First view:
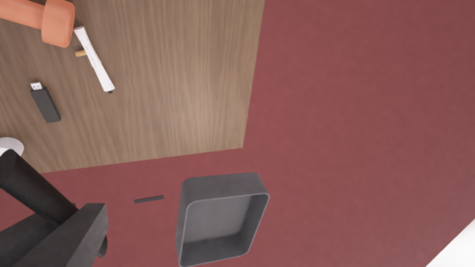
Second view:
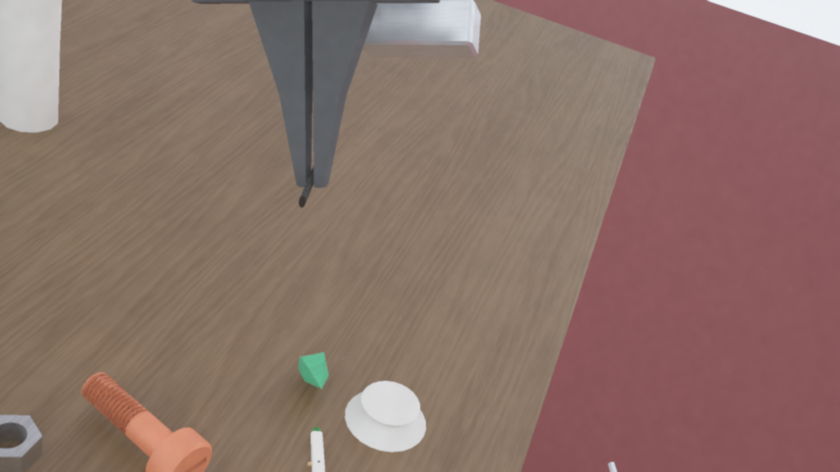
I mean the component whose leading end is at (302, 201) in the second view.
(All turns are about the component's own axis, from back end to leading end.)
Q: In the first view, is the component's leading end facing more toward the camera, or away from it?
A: Away
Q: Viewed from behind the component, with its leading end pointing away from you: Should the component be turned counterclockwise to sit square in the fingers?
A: No
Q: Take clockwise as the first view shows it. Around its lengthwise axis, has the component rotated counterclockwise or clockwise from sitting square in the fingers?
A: Counterclockwise
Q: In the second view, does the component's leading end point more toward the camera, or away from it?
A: Toward
